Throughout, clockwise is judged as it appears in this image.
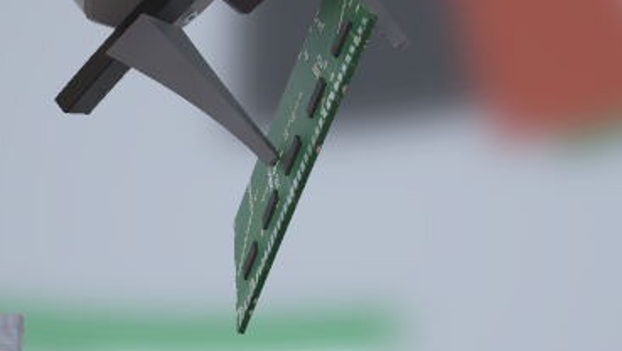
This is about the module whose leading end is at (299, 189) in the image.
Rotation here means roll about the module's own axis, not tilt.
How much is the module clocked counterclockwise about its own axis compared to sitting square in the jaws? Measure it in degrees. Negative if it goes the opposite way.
+25

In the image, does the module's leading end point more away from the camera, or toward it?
Toward

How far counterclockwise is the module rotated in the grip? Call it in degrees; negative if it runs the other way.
+25
